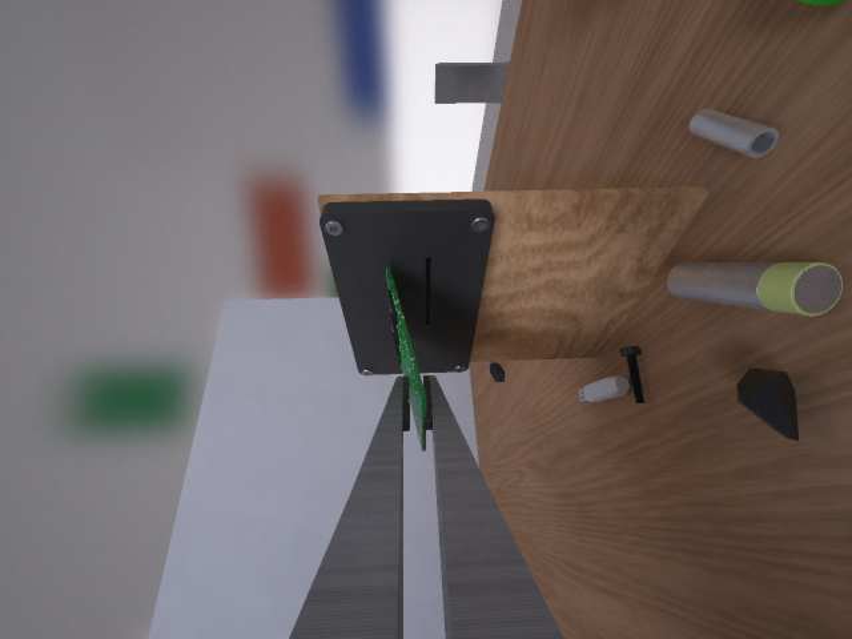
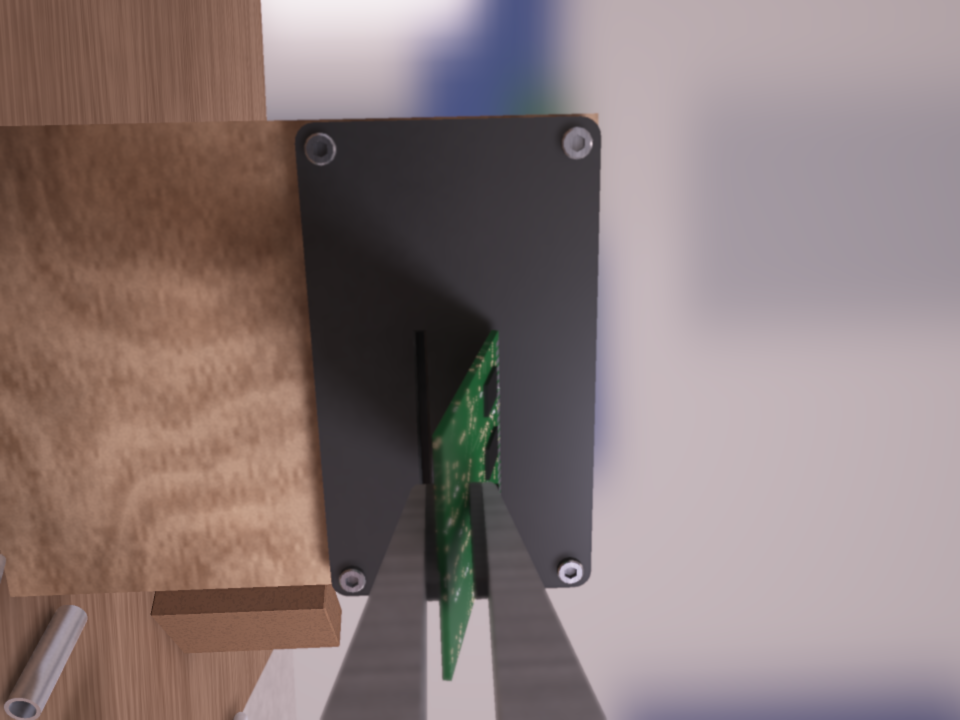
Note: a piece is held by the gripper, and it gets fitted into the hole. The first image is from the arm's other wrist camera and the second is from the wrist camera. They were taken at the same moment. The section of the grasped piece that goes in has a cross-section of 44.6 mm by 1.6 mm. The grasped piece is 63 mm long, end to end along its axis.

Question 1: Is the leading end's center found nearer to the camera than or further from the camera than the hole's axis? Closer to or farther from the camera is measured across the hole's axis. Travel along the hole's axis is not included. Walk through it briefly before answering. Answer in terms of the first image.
The first image: leading end at [390, 300], hole at [428, 295]
The second image: leading end at [496, 422], hole at [423, 424]
Let g be the gap along the axis, d the offset away from the first image's camera, and s the offset to the right in the first image
s ≈ -17.1 mm
In the first image it looks 1.2 mm out along the axis: 0.74 g + 0.67 d + 0.05 s = 1.2
In the second image it looks -1.6 mm out along the axis: 0.36 g - 0.93 d + 0.08 s = -1.6
Solving: g = 1.9 mm, d = 1.0 mm
Final answer: further
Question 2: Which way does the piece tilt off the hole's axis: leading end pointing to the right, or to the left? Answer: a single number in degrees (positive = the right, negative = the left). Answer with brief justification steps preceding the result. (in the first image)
Leading end at [390, 300]
50 mm back along its center line: [416, 396]
If it were straight, that would be at [388, 401]
The difference has a component of 27.2 px to the right
At about 2.68 px/mm, that's 27.2 / 2.68 = 10.1 mm
Its rear end leans asin(10.1 / 50) = 12° that way, so its leading end points to the left
Final answer: -12
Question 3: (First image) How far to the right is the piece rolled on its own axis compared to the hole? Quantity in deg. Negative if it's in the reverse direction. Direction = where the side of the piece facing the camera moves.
0
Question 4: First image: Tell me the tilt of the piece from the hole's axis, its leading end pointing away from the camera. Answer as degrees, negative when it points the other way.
1
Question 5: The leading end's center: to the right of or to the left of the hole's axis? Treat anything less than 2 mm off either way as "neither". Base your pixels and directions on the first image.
left
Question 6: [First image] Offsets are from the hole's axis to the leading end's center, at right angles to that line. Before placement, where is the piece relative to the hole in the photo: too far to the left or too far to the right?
It's too far to the left.
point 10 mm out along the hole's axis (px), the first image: [429, 312]
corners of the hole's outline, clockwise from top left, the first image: [426, 258], [431, 258], [429, 325], [425, 325]
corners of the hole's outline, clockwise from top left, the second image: [415, 332], [424, 332], [431, 510], [423, 511]
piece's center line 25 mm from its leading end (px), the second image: [479, 466]
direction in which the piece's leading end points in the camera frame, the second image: [0.16, -0.30, 0.94]
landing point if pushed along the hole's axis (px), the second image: [495, 419]
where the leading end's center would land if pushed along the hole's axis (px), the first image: [390, 298]
